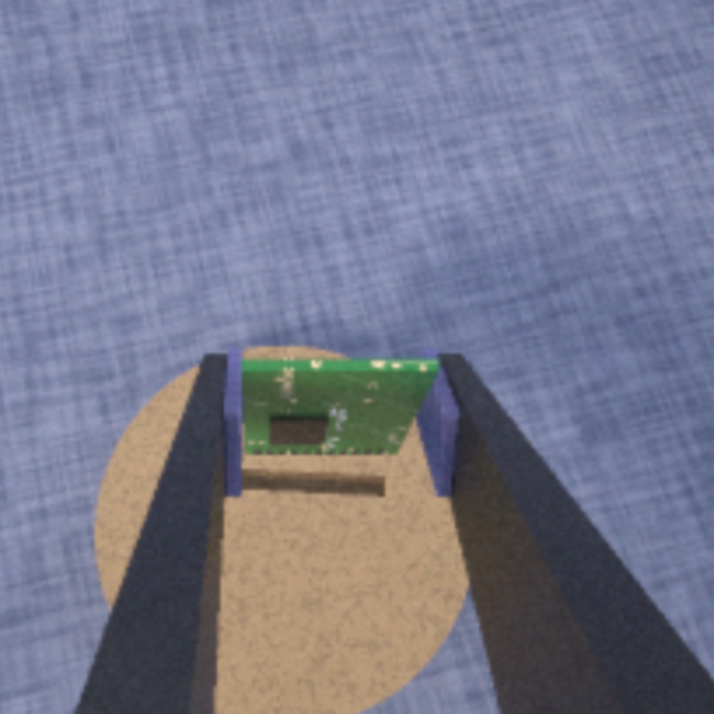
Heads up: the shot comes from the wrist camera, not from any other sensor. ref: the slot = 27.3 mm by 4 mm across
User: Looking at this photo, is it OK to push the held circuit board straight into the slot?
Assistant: No. Roll the held circuit board 2° clockwise, as seen from its tail end. Then guide it straight in.
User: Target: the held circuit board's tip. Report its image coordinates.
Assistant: (321, 450)
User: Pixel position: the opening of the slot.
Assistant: (311, 482)
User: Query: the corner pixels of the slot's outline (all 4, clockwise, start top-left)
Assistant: (238, 468), (384, 475), (384, 496), (237, 489)
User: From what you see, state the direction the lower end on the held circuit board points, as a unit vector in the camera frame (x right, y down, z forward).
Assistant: [0.00, 0.36, 0.93]
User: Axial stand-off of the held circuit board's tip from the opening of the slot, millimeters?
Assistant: Hard to tell from nearly end-on: roughly 19 to 39 mm. A side view would settle it.
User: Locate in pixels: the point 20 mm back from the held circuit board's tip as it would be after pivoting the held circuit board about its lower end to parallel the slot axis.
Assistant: (331, 417)
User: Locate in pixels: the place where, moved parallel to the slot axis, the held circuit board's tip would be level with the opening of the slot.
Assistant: (311, 479)
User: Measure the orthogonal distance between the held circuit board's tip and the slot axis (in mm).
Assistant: 0.5
